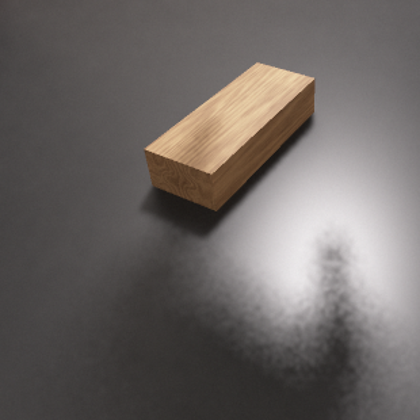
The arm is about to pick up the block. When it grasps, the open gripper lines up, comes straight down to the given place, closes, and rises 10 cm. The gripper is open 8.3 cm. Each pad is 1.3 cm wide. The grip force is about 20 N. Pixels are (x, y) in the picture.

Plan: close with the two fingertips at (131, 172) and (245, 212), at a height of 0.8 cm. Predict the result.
It's held firmly, and lifts cleanly.
